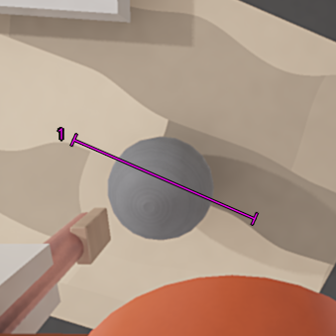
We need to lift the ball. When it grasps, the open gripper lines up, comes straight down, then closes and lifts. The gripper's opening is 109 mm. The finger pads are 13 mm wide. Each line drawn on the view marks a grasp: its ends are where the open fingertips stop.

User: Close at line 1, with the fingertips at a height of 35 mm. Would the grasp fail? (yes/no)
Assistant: no
